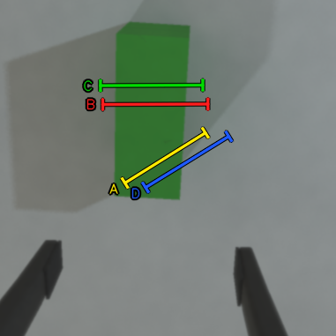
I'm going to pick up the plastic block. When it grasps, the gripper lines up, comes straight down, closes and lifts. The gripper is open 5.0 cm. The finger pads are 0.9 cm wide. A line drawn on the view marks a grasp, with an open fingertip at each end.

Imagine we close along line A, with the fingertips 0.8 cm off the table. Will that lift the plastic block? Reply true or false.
false
